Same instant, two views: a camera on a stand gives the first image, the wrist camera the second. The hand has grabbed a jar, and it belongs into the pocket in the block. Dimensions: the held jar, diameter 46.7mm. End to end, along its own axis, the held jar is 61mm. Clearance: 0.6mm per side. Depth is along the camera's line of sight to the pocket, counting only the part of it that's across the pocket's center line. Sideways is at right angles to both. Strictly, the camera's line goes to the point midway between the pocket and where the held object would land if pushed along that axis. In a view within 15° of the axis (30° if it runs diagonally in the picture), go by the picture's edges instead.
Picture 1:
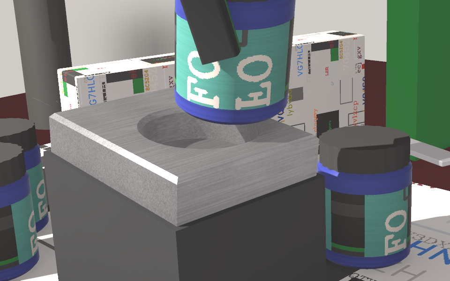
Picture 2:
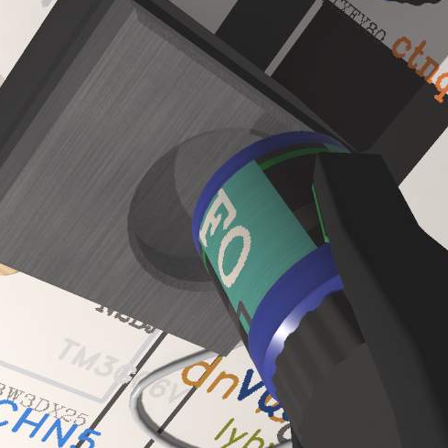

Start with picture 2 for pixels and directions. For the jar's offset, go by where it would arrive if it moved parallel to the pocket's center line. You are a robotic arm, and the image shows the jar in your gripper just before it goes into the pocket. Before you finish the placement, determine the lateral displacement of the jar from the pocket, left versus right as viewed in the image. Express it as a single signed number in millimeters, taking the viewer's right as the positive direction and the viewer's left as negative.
+13.3 mm
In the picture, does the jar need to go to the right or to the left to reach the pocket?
It needs to go to the left.
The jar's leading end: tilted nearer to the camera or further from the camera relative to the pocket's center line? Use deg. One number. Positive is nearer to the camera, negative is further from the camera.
6.3
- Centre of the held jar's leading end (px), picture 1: (230, 102)
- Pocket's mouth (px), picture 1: (200, 125)
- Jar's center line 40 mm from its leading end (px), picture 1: (234, 8)
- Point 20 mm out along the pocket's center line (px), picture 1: (200, 79)
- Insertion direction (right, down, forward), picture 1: [-0.02, 0.93, 0.36]
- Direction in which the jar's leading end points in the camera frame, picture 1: [-0.03, 0.89, 0.46]
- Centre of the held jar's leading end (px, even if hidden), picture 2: (274, 204)
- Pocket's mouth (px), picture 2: (220, 214)
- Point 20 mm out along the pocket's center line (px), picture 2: (246, 255)
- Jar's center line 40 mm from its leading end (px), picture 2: (349, 313)
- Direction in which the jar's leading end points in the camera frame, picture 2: [-0.31, -0.57, 0.76]
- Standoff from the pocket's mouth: 9.3 mm
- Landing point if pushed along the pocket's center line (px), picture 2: (261, 187)
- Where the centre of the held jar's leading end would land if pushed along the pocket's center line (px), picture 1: (230, 123)
